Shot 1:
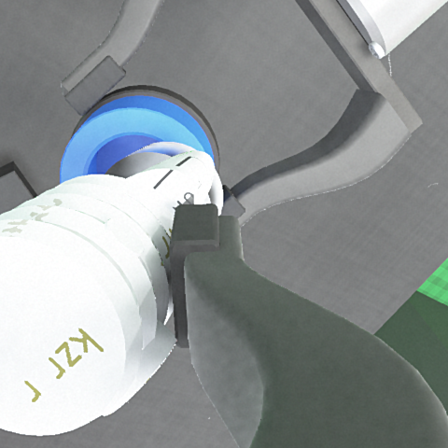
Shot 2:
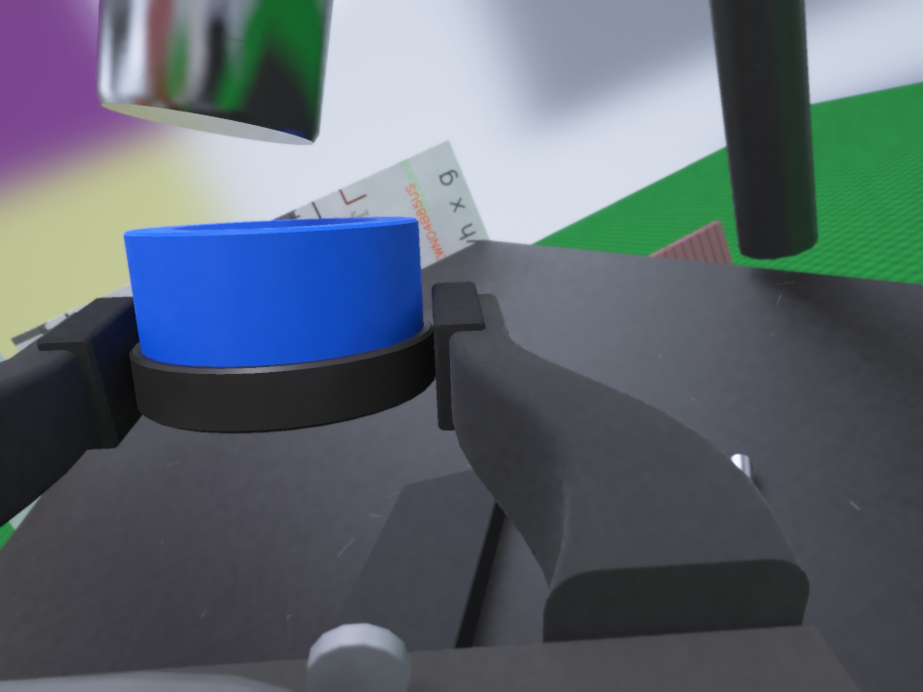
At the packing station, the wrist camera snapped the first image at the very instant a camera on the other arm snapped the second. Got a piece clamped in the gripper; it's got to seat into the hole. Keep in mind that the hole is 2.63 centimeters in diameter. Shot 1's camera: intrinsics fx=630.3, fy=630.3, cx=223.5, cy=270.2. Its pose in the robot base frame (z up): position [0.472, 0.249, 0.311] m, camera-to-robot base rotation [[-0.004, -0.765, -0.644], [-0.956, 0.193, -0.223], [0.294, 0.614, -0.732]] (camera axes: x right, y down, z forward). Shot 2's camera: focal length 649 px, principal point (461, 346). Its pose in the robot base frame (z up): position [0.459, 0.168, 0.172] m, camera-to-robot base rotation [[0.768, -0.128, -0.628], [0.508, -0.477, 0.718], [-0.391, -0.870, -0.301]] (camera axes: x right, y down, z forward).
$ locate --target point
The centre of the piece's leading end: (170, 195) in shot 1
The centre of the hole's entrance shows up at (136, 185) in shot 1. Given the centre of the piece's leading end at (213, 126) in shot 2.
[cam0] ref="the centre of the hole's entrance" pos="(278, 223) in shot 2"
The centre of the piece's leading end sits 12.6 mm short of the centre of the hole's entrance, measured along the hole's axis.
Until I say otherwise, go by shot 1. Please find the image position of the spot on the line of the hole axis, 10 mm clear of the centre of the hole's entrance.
(131, 198)
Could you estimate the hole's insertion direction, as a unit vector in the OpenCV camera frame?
[0.00, -0.44, 0.90]
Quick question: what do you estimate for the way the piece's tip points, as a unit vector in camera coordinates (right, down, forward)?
[0.14, -0.33, 0.93]
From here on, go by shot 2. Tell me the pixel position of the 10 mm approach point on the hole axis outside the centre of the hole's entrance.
(271, 151)
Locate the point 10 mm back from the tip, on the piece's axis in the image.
(219, 42)
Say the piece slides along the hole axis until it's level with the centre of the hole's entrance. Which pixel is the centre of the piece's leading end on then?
(225, 227)
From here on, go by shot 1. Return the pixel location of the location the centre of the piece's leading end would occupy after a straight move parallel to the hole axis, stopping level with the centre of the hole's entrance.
(174, 178)
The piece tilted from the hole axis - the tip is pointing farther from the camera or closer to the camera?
Farther
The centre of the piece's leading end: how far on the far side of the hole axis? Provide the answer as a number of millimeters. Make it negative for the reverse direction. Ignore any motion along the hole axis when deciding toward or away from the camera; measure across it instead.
-5
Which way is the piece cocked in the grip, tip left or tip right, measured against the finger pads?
Right
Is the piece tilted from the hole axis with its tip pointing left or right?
Right
